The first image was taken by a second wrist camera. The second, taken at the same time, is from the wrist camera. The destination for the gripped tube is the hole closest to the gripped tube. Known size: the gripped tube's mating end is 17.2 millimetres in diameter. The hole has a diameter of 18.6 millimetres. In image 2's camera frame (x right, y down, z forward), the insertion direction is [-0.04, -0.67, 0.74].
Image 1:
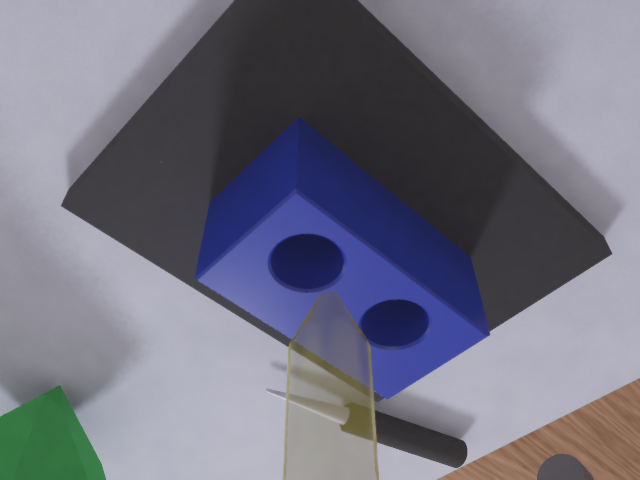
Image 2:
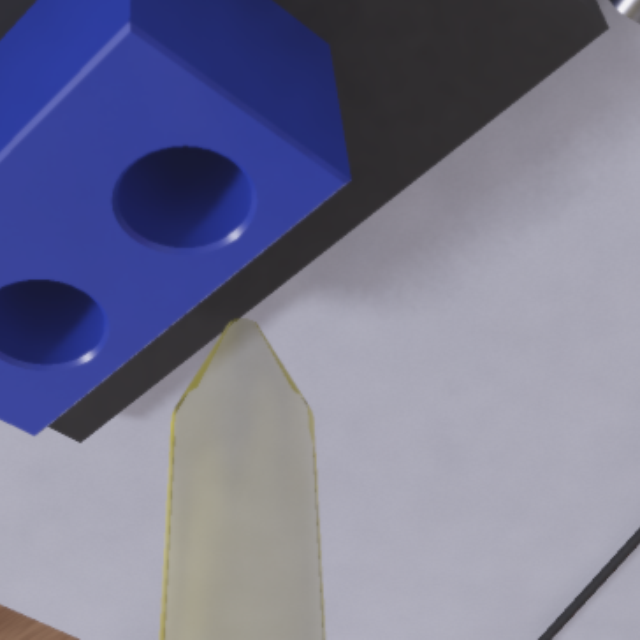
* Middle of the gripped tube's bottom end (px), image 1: (328, 297)
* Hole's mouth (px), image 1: (307, 264)
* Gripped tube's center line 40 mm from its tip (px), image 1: (330, 456)
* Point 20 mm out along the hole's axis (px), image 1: (306, 321)
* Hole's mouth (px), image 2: (184, 202)
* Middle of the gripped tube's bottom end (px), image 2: (242, 329)
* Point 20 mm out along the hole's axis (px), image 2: (185, 307)
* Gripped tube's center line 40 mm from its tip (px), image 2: (242, 608)
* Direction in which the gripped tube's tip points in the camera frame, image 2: [0.00, -0.67, 0.75]
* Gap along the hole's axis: 19.4 mm
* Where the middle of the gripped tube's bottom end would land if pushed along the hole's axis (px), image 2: (237, 228)
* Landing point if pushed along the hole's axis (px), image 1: (327, 242)

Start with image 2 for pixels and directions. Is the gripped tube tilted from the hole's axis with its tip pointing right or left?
Right

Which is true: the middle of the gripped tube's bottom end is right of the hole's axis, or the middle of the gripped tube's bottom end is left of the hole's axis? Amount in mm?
Right, 7.1 mm

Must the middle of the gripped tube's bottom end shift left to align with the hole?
Yes

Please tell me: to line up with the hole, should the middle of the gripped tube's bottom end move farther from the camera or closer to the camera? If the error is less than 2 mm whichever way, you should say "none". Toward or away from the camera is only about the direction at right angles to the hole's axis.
Closer

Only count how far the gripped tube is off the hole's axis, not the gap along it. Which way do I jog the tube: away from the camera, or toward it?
toward
